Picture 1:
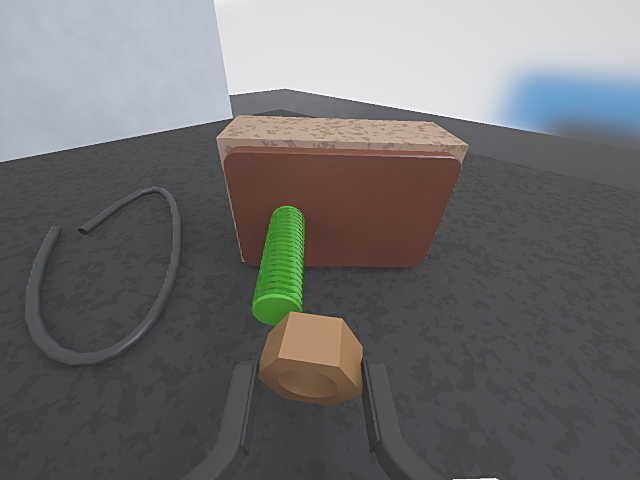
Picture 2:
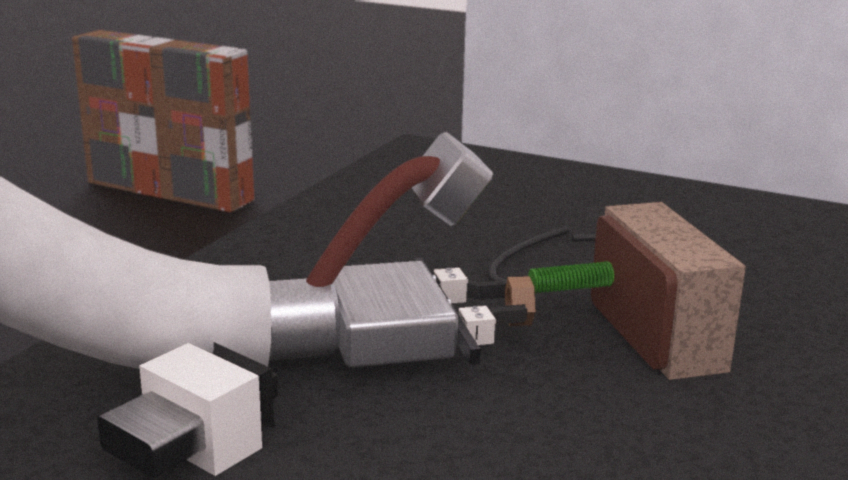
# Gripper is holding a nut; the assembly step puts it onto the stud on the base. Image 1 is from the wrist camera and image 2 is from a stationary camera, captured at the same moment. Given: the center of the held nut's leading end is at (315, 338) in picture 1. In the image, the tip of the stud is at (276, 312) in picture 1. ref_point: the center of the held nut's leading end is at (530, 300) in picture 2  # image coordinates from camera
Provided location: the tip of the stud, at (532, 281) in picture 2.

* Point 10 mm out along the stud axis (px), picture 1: (273, 342)
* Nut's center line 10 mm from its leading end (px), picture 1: (309, 371)
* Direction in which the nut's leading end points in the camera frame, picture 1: [0.13, -0.62, 0.78]
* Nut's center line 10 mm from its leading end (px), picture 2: (514, 301)
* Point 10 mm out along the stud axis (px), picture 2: (516, 282)
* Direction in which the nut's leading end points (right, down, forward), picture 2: [1.00, -0.02, 0.09]
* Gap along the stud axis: 0.46 cm
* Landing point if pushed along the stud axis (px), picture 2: (538, 300)
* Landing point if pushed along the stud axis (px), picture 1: (314, 325)
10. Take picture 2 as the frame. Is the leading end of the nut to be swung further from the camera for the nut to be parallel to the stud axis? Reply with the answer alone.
Yes
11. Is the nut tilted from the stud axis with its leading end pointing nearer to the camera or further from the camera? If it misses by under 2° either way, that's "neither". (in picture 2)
Nearer
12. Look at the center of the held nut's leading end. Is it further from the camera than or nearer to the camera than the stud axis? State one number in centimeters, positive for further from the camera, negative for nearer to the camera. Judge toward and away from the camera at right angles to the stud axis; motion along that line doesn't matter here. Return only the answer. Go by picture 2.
-0.73
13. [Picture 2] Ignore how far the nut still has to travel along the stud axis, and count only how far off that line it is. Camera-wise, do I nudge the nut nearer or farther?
farther
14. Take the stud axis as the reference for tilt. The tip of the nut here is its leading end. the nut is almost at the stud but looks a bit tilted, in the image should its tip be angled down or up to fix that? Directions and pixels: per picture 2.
its tip should be angled up.
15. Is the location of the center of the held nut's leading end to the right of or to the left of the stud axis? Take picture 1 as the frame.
Right
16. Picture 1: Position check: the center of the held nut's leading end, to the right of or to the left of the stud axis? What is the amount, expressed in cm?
Right, 1.22 cm
